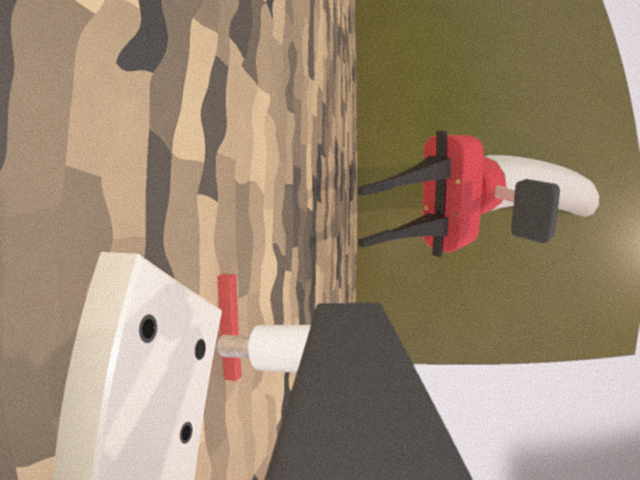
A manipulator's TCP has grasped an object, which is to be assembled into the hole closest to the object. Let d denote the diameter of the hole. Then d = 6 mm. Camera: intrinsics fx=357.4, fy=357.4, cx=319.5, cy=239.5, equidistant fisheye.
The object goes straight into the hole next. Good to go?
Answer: Not yet. Swing the object's rear end 4° toward the bottom of the picture and 6° further from the camera, pivoting on its tip. Shift the object 1 mm toward the top of the picture and 1 mm further from the camera. Then slide it straight in.
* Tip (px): (221, 345)
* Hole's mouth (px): (148, 328)
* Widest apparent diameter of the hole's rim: 21 px
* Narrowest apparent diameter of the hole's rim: 13 px
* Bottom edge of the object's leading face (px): (221, 353)
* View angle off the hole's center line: 50°
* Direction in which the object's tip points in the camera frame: [-0.95, 0.09, 0.31]
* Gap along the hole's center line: 25 mm
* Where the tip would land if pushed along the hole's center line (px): (146, 332)
